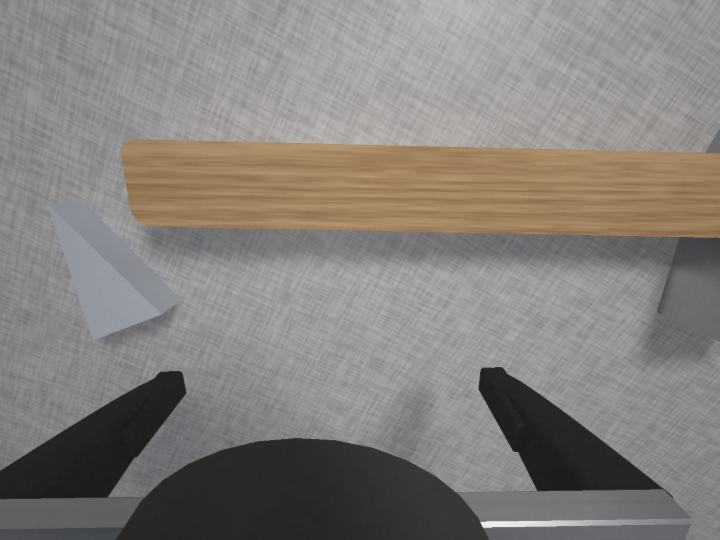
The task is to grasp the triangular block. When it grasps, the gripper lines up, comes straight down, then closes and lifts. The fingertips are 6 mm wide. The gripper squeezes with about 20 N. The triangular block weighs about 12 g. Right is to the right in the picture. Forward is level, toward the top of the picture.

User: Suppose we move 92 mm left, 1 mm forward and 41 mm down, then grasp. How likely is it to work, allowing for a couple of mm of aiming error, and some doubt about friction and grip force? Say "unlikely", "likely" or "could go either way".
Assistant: could go either way
